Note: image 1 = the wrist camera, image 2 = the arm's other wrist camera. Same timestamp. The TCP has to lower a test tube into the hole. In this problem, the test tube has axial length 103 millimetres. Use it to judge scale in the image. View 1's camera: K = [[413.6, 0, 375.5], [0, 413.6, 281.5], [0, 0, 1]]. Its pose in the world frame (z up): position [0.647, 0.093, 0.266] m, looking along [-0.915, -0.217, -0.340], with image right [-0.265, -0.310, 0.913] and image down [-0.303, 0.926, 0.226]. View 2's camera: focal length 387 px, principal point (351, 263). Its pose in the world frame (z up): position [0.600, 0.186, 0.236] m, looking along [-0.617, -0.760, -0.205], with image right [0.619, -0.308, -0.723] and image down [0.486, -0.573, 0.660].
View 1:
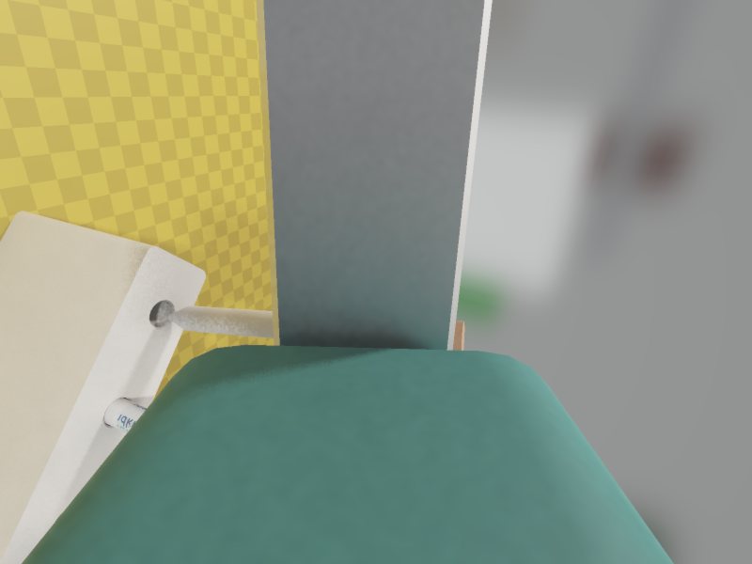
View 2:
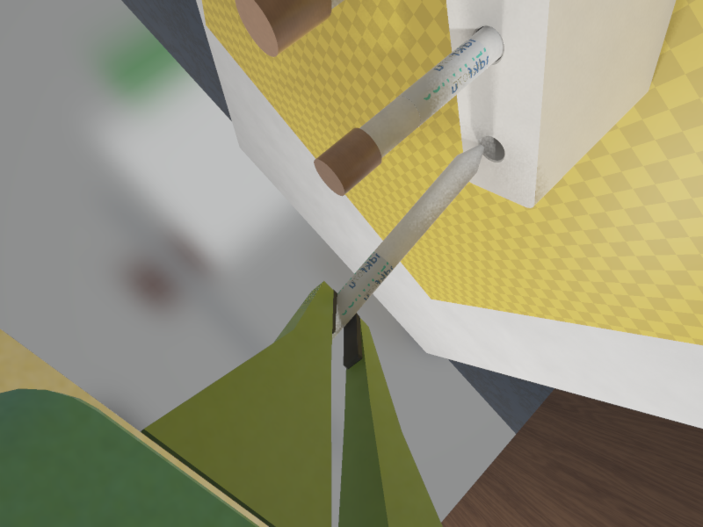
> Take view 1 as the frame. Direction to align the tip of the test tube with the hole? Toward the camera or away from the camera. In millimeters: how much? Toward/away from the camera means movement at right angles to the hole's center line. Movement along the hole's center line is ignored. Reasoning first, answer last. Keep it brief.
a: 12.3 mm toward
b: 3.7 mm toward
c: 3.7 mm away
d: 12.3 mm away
View 1: tip at (170, 316), hole at (162, 314)
View 2: tip at (481, 146), hole at (491, 149)
Let g be the gap along the axis, d the offset away from view 1's camera, and s the offset downward in view 1
s ≈ -0.2 mm
In view 1 it looks 2.9 mm out along the axis: 0.71 g + 0.7 d = 2.9
In view 2 it looks -2.9 mm across the axis (down is positive): -0.81 d - 0.59 s = -2.9
Solving: g = 0.4 mm, d = 3.7 mm
Answer: b
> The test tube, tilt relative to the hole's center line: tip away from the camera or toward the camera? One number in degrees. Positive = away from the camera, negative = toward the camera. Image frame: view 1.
0
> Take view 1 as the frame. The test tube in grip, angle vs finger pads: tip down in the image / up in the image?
down
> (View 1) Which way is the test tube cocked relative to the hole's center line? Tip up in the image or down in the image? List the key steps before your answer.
Tip at (170, 316)
50 mm back along its center line: (296, 326)
If it were straight, that would be at (287, 356)
The difference has a component of 31.6 px up in the image
At about 3.17 px/mm, that's 31.6 / 3.17 = 10.0 mm
Its back end leans asin(10.0 / 50) = 12° that way, so its tip points down in the image
Answer: down
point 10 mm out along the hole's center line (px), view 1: (183, 321)
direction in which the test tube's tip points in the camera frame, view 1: [-0.96, -0.04, 0.28]
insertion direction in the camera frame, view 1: [-0.91, -0.23, 0.34]
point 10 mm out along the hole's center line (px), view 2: (471, 167)
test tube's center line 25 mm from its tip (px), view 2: (434, 201)
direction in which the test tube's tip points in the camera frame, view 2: [0.65, -0.75, 0.04]
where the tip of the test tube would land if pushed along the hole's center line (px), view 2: (482, 146)
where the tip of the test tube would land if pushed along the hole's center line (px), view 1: (170, 316)
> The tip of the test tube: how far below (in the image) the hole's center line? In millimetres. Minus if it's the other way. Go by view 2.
-2.9
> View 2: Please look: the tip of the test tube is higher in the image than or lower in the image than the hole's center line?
higher
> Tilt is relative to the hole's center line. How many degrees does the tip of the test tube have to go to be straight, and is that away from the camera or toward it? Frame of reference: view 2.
9°, away from the camera
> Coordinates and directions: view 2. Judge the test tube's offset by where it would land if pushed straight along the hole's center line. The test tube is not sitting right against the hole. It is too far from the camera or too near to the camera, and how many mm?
Too far from the camera, by 2.4 mm.
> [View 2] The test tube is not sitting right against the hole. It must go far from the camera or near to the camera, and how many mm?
Near to the camera, by 2.4 mm.
